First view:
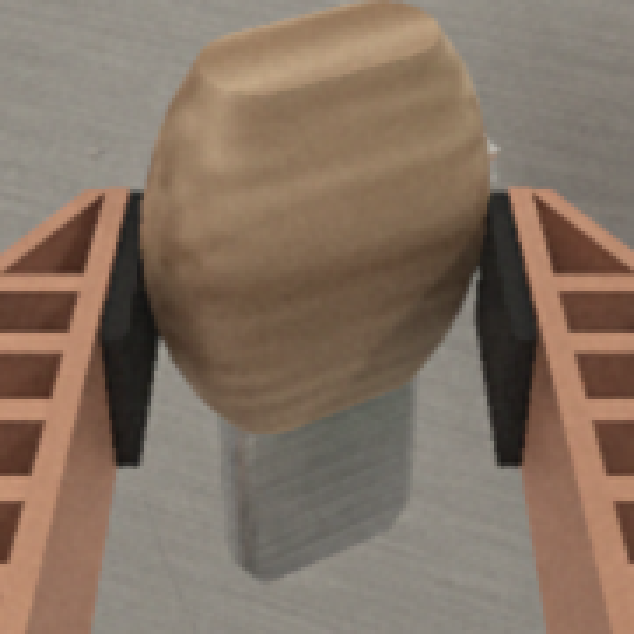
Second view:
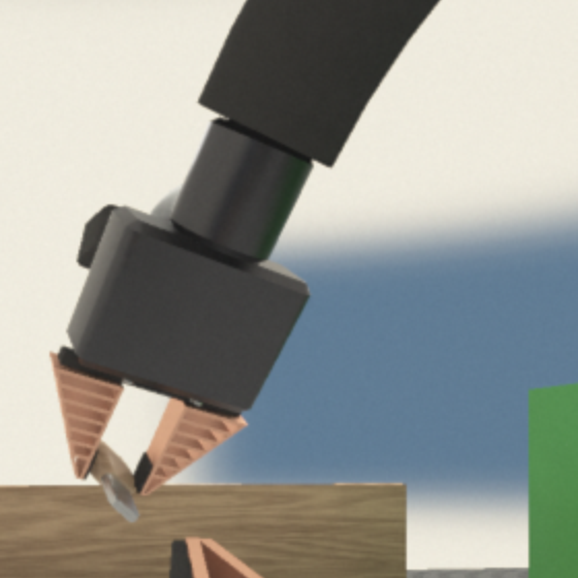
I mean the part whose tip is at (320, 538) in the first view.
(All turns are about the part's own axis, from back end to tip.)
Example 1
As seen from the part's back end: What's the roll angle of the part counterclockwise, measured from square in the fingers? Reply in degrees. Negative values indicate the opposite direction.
27.1
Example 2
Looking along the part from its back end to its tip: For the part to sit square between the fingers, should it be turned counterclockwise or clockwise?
Clockwise
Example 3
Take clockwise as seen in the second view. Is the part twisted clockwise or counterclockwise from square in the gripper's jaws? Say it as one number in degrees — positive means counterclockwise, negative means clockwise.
-27.1
